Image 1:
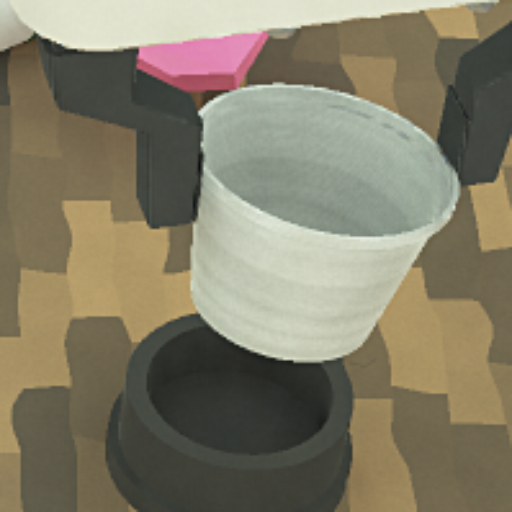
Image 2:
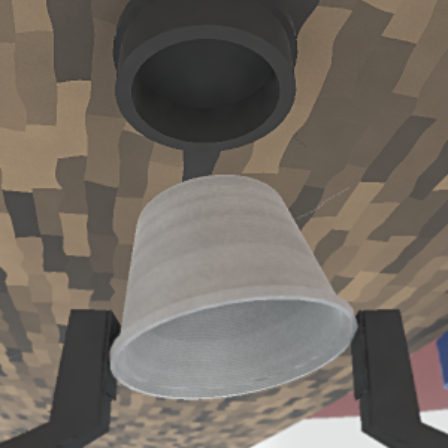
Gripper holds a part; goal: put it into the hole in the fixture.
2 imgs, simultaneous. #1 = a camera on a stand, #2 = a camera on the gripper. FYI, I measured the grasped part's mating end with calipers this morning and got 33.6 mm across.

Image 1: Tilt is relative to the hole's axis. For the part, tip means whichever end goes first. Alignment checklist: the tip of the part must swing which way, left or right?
right

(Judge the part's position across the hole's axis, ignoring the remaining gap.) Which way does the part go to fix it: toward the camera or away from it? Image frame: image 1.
Away from the camera, 9 mm.

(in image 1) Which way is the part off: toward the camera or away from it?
Toward the camera, 9 mm.

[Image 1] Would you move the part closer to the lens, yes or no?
No

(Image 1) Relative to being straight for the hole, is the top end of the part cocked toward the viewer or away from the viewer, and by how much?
Away from the viewer, 8°

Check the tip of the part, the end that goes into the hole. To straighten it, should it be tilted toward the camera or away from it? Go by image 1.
Away from it

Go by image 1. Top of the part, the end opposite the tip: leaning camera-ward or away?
Away

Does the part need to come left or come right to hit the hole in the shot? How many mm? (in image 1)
Left, 5 mm
